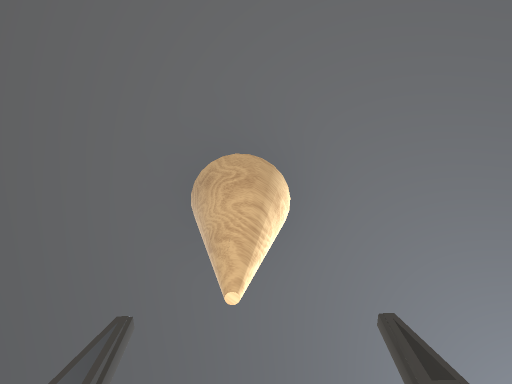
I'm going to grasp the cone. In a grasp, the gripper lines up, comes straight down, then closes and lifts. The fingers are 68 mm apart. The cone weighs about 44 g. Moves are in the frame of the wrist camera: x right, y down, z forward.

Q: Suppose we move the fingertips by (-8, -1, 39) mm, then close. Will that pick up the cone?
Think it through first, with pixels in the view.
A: Open fingertips: (147, 282) and (323, 280)
Their height above the table: 65 mm
Way in: clear.
The fingers overlap it by 9 mm from their tips.
They meet a corner or a slope.
That's too steep for friction to hold.
Answer: No

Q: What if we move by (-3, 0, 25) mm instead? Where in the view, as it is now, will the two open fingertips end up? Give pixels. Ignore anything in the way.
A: (150, 296) and (345, 294)

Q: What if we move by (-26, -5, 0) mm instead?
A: (40, 305) and (284, 302)

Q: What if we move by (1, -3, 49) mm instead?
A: (176, 273) and (341, 271)
